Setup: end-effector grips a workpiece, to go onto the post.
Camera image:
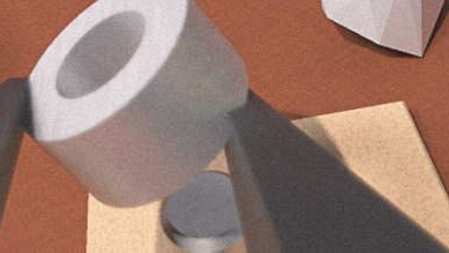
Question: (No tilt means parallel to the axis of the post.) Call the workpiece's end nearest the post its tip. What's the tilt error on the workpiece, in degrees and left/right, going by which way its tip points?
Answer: 21° right
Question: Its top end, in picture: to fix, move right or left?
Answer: right
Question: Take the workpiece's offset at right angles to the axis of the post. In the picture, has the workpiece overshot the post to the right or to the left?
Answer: It has overshot to the left.
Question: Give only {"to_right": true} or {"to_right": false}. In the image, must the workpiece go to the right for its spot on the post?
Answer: {"to_right": true}
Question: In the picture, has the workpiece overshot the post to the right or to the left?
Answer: It has overshot to the left.
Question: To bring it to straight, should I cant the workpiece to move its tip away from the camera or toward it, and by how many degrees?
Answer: Tip away from the camera, 9°
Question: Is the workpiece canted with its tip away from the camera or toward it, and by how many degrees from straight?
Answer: Tip toward the camera, 9°
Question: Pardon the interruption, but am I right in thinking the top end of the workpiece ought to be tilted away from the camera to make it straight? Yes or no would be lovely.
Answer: No
